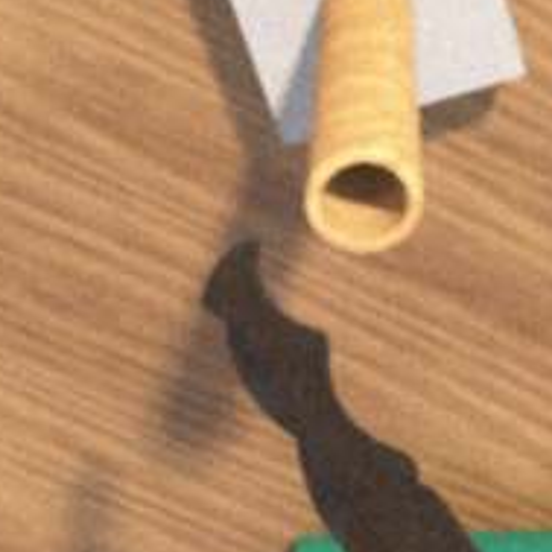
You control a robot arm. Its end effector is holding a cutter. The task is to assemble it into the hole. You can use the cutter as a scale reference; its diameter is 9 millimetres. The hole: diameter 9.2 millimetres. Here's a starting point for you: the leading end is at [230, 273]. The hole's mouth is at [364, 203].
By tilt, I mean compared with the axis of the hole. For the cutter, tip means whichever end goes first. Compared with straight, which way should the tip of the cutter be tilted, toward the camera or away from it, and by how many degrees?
Toward the camera, 5°
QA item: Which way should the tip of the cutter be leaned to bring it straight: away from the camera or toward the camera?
The tip should be leaned 5° toward the camera.
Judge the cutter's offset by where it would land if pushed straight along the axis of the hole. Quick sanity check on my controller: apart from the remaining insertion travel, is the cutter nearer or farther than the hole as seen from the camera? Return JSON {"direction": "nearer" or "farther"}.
{"direction": "farther"}
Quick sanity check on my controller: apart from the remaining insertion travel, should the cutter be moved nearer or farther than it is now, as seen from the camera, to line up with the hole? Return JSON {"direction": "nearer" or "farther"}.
{"direction": "nearer"}
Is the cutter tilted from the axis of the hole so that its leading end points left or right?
left
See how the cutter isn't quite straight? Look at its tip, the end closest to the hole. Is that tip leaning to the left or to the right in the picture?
Left
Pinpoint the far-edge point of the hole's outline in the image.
[359, 242]
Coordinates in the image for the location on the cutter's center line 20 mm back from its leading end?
[289, 365]
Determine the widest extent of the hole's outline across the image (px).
89
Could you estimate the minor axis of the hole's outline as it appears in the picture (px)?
78
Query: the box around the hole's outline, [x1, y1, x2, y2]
[319, 164, 407, 242]
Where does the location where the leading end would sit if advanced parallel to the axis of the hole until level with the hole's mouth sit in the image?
[232, 261]
